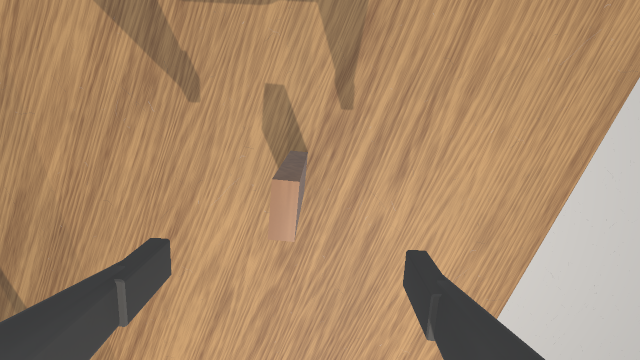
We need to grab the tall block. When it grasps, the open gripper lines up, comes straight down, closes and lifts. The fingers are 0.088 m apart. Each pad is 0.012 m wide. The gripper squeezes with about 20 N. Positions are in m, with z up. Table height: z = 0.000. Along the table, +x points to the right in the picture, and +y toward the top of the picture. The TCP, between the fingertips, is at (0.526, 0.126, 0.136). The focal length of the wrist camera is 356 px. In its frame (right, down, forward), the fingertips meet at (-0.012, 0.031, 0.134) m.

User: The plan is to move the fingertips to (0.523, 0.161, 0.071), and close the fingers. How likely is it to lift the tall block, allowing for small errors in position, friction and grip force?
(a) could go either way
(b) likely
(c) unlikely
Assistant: c
